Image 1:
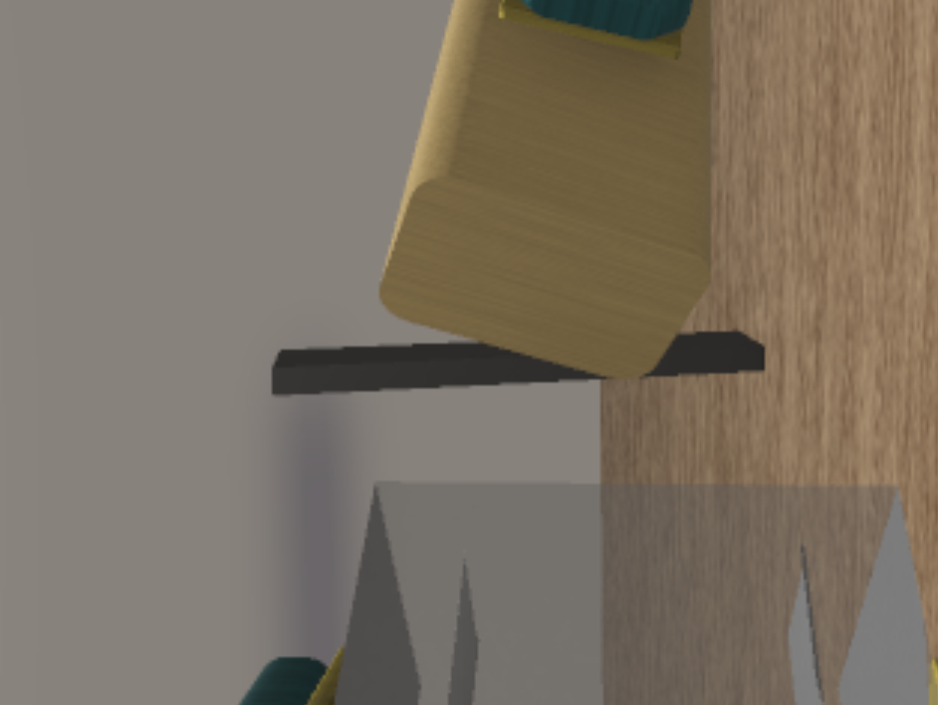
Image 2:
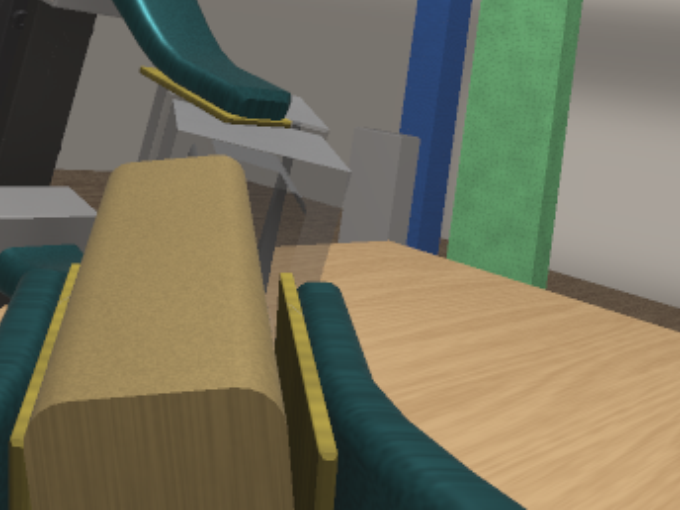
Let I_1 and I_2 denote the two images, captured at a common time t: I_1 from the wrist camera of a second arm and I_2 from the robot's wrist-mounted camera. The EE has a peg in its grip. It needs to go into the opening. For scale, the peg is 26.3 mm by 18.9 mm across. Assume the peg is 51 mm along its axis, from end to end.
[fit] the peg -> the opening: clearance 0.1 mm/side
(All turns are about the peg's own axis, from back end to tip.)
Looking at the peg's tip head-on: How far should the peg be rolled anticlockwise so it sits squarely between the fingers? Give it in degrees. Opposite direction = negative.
8
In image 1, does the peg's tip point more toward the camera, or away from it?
toward
